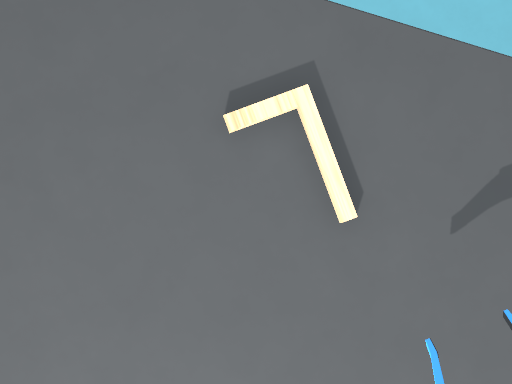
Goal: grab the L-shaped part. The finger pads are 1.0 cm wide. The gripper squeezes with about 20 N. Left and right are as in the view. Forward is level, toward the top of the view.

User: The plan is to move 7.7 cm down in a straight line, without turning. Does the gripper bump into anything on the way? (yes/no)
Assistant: yes
